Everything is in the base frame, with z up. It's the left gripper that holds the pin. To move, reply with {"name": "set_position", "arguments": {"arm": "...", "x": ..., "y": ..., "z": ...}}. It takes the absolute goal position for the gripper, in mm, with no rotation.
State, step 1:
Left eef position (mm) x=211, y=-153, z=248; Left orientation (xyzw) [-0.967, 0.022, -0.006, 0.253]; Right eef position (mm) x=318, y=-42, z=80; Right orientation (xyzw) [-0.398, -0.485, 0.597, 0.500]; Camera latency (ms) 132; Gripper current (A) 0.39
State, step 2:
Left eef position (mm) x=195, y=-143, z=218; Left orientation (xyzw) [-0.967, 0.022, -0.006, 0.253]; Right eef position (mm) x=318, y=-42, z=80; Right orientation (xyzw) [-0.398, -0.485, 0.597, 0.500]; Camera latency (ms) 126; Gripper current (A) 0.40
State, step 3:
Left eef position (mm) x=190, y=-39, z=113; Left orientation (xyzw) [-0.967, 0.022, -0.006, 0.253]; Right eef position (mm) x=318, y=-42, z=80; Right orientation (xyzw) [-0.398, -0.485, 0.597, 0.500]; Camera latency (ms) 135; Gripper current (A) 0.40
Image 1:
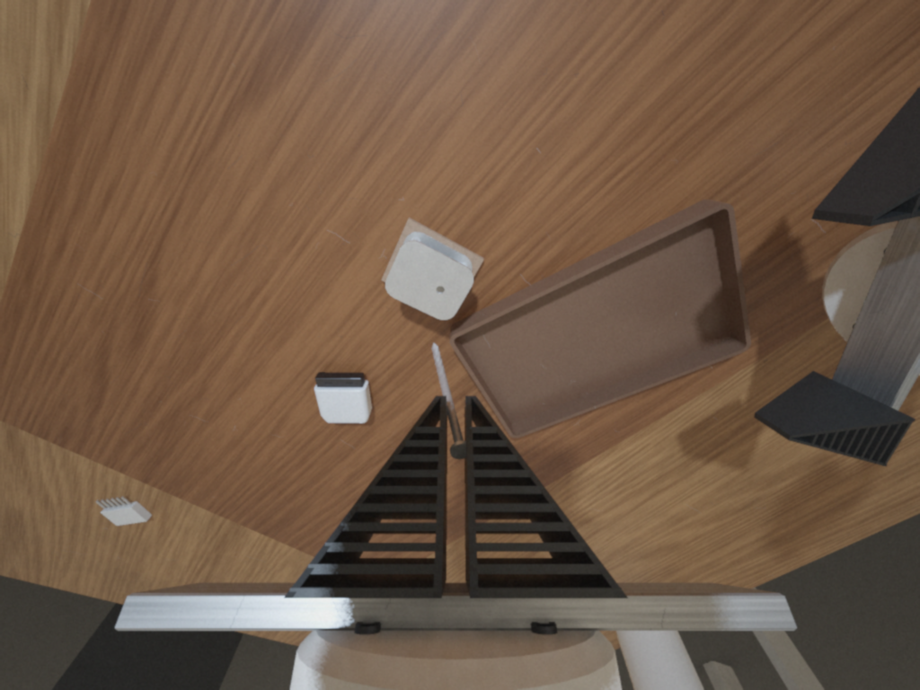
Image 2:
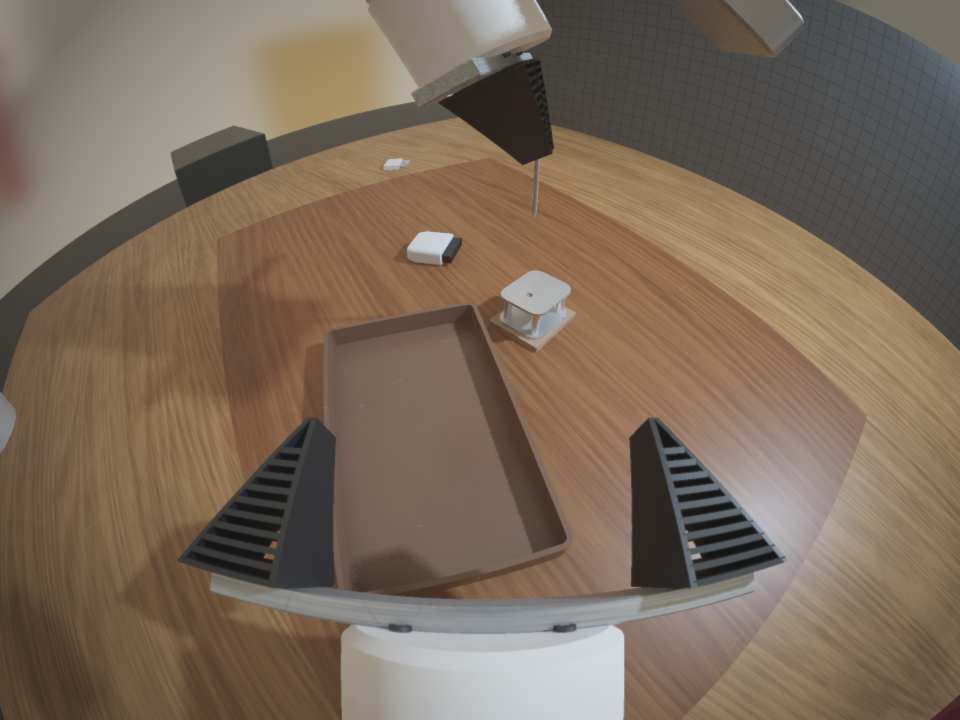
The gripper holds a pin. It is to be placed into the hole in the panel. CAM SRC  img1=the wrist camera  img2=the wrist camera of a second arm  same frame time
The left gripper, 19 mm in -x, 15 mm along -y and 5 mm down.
{"name": "set_position", "arguments": {"arm": "left", "x": 171, "y": -54, "z": 108}}
